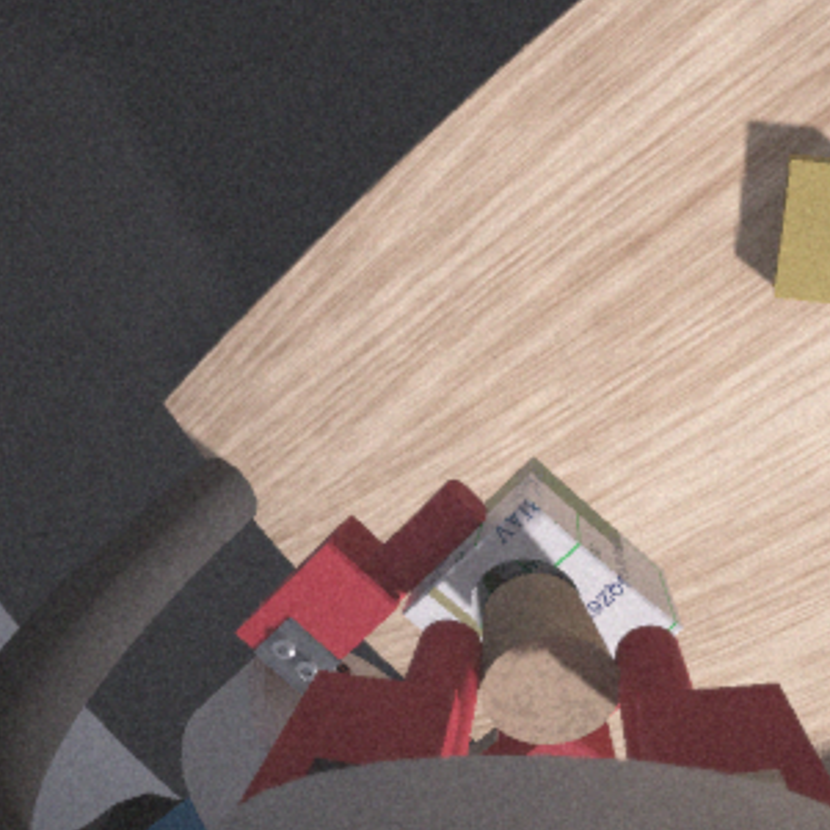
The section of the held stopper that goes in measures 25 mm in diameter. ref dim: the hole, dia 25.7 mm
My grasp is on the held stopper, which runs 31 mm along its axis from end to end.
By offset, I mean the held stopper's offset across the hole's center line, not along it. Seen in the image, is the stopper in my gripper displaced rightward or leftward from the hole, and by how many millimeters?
Rightward, 2 mm
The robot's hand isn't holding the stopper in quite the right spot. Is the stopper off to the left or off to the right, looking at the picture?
It's off to the right.
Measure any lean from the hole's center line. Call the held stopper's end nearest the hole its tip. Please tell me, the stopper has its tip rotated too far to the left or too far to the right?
Too far to the left.
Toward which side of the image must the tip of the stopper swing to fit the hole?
Right
